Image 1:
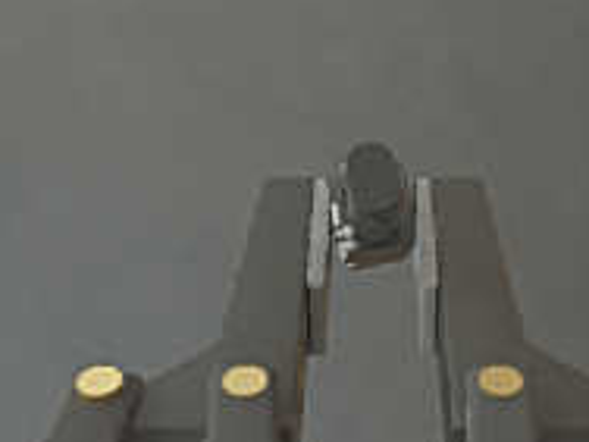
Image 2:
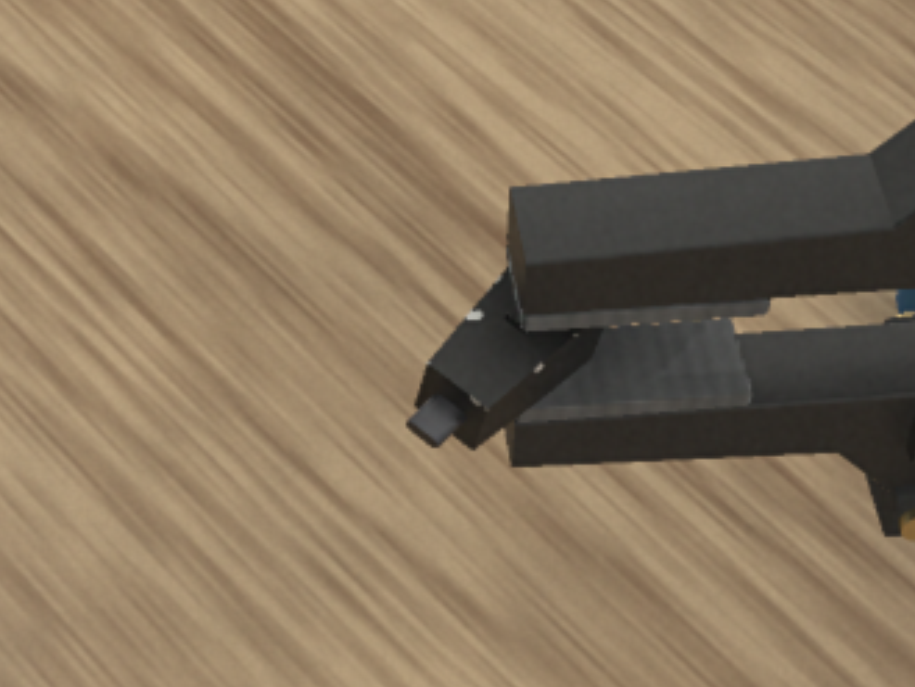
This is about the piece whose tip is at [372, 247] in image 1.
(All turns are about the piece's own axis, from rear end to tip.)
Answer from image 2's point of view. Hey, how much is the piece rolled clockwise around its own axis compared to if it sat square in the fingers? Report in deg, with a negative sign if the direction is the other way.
12
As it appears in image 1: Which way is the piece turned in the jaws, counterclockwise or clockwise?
Counterclockwise
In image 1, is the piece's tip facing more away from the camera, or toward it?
Away
